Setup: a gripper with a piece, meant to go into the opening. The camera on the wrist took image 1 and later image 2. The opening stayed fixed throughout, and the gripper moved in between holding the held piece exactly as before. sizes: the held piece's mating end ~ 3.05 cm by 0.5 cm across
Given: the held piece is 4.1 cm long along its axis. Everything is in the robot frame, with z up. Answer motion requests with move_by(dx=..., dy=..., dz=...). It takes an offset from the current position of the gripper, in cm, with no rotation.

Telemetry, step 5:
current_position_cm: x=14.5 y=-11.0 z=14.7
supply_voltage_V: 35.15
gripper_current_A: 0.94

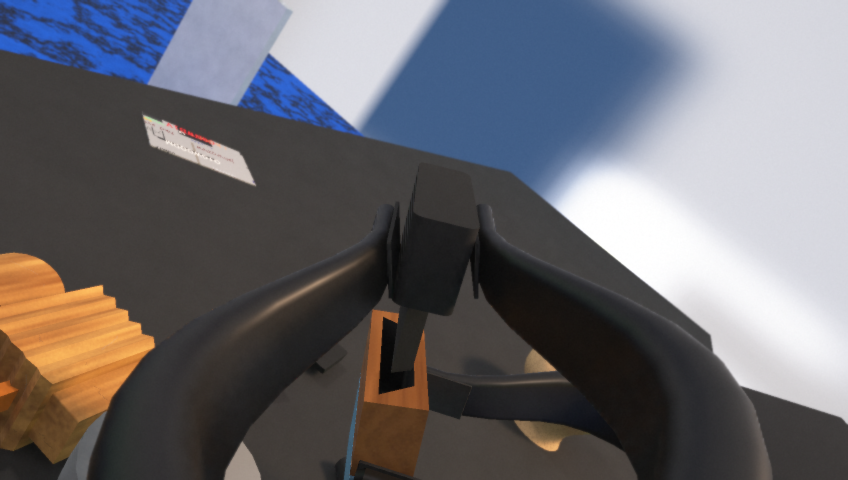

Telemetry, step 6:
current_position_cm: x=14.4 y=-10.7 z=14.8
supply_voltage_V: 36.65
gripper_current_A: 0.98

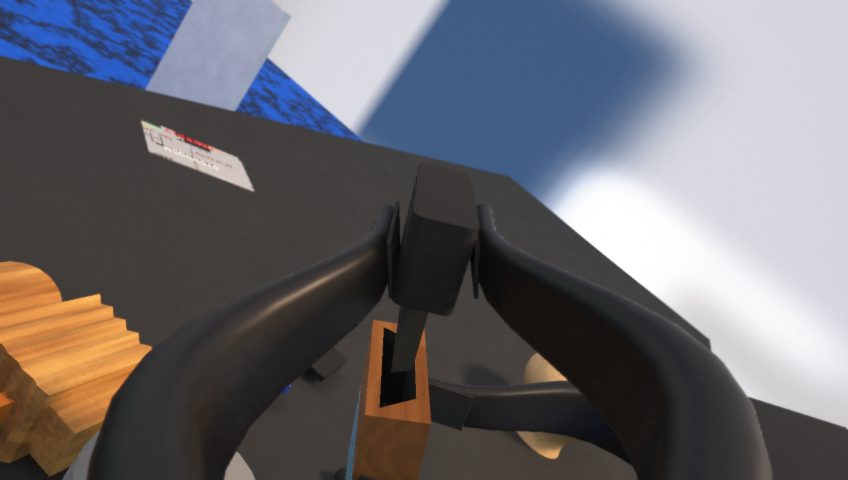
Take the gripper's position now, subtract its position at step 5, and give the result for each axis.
x=-0.1 y=0.3 z=0.1
